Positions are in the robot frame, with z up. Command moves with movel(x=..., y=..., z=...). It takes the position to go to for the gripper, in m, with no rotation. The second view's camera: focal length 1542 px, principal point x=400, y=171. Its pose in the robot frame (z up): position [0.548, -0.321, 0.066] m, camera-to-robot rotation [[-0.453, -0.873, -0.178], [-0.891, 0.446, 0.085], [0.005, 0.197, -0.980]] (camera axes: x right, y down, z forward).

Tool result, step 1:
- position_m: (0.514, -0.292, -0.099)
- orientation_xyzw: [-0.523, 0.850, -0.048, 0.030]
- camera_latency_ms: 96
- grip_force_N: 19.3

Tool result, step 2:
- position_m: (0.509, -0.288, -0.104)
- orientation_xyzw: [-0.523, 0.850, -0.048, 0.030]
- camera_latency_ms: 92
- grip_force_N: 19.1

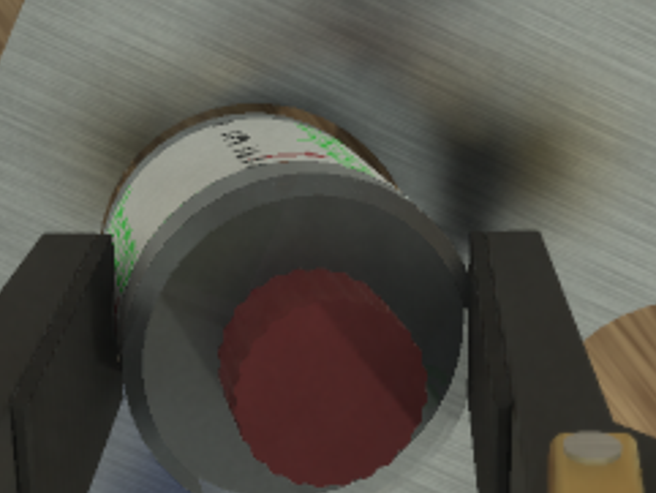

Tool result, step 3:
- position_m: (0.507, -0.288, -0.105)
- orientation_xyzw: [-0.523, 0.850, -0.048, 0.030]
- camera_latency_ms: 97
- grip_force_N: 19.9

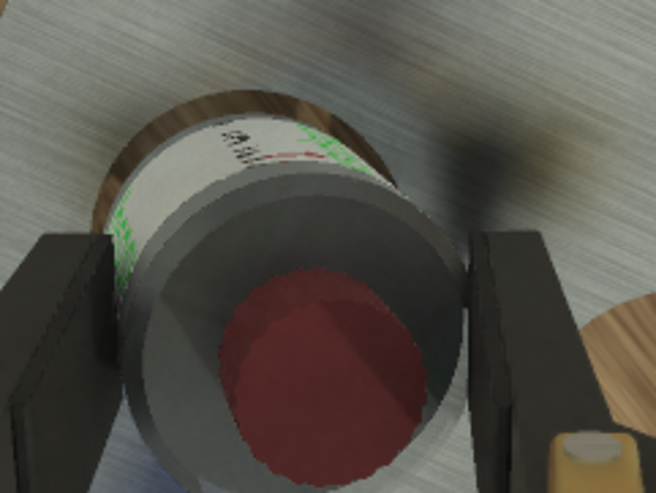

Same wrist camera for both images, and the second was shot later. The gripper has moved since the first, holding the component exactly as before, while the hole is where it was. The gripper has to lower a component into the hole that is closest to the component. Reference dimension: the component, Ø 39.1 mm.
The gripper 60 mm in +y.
movel(x=0.507, y=-0.228, z=-0.105)
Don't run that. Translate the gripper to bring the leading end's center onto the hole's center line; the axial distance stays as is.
movel(x=0.507, y=-0.288, z=-0.105)
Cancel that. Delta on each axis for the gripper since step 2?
(-0.002, 0.000, -0.001)
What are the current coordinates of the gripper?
(0.507, -0.288, -0.105)
